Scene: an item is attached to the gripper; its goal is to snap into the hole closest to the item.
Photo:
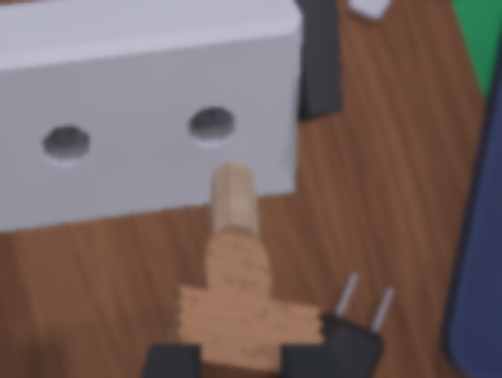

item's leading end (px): (232, 177)
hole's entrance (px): (211, 126)
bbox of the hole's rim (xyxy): [188, 106, 234, 146]
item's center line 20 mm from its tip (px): (236, 266)
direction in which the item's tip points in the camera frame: [0.06, -0.62, 0.79]
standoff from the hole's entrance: 7.3 mm
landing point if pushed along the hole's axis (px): (222, 149)
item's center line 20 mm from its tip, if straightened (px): (265, 262)
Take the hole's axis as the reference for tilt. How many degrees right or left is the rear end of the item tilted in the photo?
11.5° left.
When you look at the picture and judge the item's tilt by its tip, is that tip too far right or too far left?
The tip is too far right.
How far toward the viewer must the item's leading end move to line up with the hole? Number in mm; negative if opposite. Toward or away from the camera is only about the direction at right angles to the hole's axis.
5.1
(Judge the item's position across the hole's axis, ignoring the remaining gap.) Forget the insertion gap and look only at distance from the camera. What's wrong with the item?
Too far from the camera.
